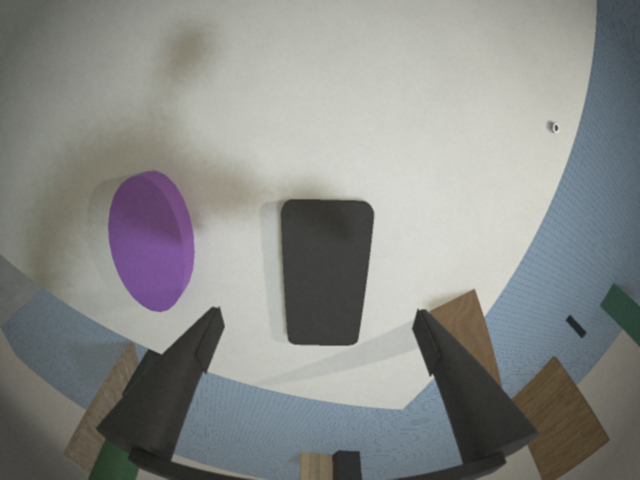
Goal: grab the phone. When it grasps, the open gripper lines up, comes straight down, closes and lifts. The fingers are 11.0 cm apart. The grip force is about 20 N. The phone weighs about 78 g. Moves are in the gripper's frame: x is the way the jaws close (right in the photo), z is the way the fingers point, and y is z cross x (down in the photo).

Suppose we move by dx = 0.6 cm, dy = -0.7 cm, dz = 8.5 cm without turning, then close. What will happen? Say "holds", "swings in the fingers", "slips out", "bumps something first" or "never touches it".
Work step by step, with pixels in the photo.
Open fingertips: (260, 243) and (392, 245)
Their height above the table: 0.5 cm
Way in: clear.
The fingers overlap it by 0.4 cm from their tips.
Width at the pads: 7.2 cm
Once gripped, the pads press on it head-on.
Weight: about 78 g
Center of mass: (325, 283), 3.9 cm horizontally from the middle of where it's gripped
The pads can hold that.
Answer: holds

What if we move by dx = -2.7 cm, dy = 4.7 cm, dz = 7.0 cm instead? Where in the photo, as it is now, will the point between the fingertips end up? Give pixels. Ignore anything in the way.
(287, 306)

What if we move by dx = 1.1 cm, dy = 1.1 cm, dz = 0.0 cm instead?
(337, 334)

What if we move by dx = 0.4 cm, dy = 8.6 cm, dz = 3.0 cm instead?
(322, 371)

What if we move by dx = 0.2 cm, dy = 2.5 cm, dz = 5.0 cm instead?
(321, 302)

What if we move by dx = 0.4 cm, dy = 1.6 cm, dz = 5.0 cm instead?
(324, 292)

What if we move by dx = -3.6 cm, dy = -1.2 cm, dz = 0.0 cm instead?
(250, 302)

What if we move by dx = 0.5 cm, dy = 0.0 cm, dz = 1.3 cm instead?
(326, 306)

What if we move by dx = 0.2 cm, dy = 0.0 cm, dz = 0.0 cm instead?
(321, 321)
